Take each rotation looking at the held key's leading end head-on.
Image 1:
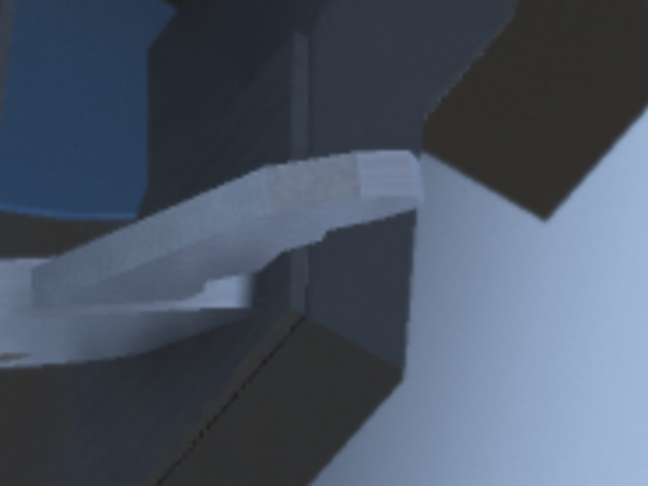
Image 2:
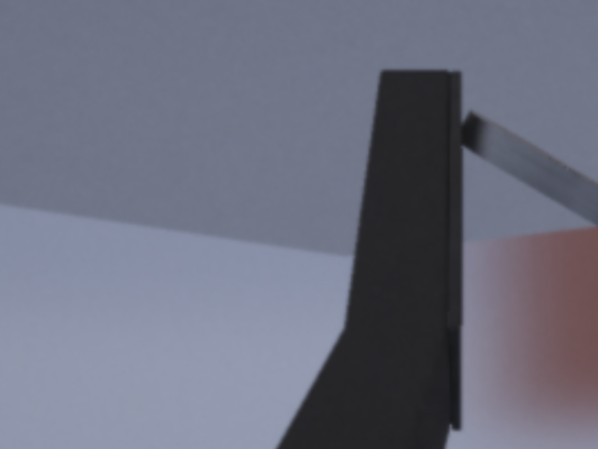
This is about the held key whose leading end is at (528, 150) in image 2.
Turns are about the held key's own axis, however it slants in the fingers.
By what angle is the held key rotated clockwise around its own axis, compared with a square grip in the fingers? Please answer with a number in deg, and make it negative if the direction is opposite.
-30

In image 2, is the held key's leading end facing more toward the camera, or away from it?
Away
